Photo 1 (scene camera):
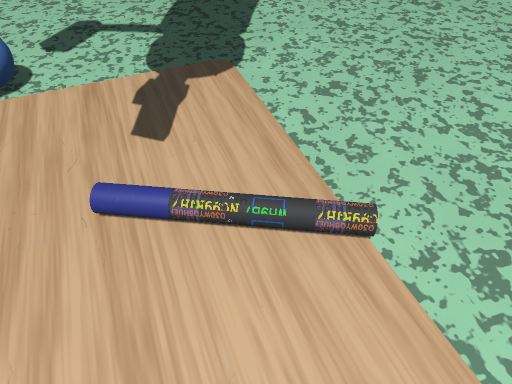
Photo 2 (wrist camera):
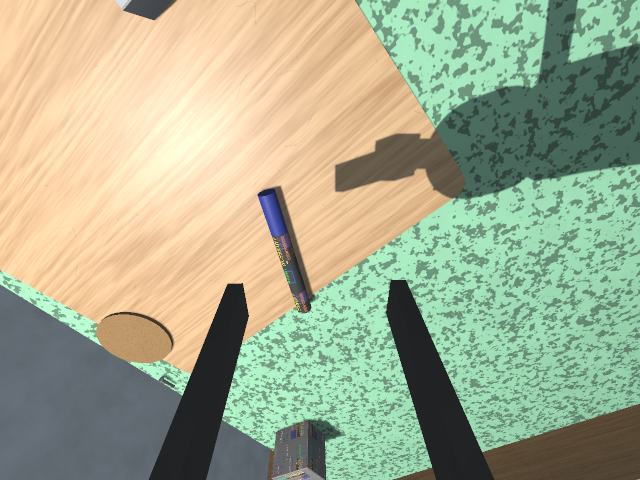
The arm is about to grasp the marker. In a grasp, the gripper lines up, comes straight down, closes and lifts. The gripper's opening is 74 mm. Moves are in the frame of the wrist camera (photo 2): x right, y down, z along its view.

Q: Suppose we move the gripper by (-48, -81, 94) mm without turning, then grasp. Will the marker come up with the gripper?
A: No

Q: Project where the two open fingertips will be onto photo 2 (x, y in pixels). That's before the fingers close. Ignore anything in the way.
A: (218, 180) and (305, 179)

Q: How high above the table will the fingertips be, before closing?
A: 10 mm

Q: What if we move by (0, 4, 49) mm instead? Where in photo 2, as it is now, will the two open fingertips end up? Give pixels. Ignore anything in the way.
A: (264, 290) and (371, 288)

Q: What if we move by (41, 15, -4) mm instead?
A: (325, 331) and (470, 328)

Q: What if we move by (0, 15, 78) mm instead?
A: (271, 297) and (364, 296)

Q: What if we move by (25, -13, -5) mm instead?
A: (293, 275) and (440, 272)

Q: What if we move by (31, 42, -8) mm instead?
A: (305, 388) and (454, 384)

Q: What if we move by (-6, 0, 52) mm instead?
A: (256, 284) and (361, 281)

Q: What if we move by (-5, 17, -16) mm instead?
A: (225, 344) and (384, 340)

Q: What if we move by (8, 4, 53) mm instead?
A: (276, 290) and (381, 288)
